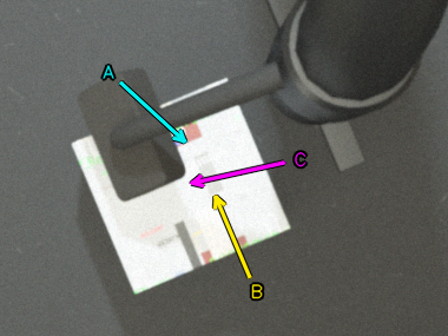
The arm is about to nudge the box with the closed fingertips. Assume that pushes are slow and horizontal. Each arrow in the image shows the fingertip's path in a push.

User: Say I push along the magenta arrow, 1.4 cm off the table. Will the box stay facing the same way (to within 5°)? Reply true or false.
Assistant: true
